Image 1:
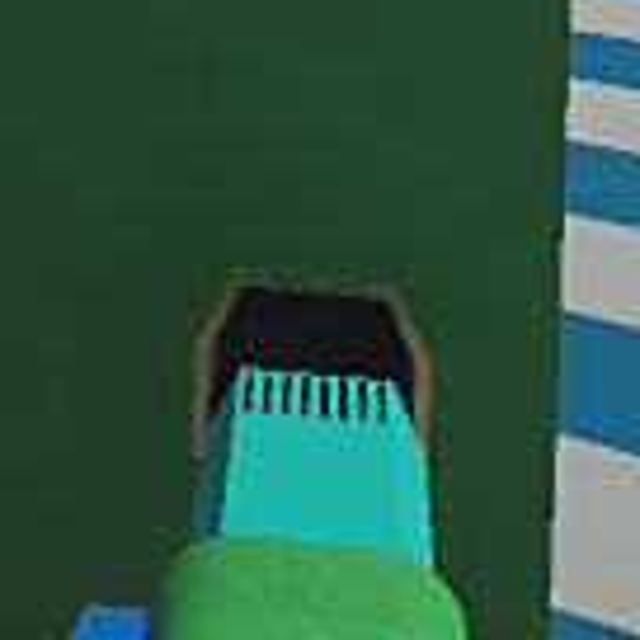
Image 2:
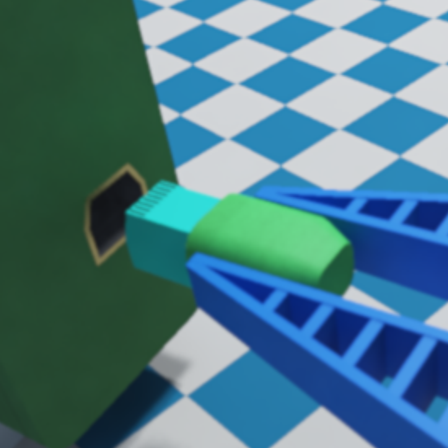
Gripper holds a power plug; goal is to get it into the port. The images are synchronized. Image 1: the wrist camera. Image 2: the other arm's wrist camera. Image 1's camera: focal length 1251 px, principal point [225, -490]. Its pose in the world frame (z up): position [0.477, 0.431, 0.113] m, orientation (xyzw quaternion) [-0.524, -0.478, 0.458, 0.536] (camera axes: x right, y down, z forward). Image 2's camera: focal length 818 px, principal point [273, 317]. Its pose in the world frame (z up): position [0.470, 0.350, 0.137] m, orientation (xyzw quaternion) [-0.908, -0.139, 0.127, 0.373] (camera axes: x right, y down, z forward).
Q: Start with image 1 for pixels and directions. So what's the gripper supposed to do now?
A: It's lined up and straight, so push it straight in.
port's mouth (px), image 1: [311, 372]
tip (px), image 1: [313, 456]
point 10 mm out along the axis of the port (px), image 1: [308, 481]
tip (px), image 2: [150, 220]
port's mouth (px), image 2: [117, 210]
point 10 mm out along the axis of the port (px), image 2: [158, 224]
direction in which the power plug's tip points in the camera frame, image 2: [-0.83, -0.30, 0.47]
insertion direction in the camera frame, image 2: [-0.83, -0.30, 0.47]
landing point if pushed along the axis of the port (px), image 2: [118, 210]
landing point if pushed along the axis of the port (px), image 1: [315, 373]
